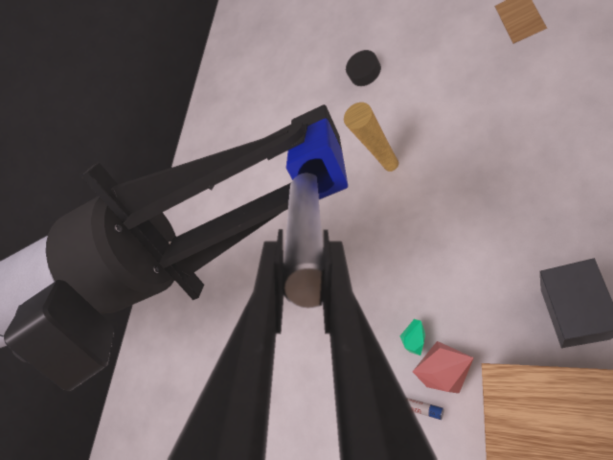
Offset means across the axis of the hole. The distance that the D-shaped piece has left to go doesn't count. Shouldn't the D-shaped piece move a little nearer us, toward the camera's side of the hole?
Yes
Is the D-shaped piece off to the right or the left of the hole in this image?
The left
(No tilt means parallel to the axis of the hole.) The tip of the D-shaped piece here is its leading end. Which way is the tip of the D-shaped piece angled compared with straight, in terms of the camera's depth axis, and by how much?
Away from the camera, 7°
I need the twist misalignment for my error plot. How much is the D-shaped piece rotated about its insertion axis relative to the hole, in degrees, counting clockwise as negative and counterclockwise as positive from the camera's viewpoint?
-28°
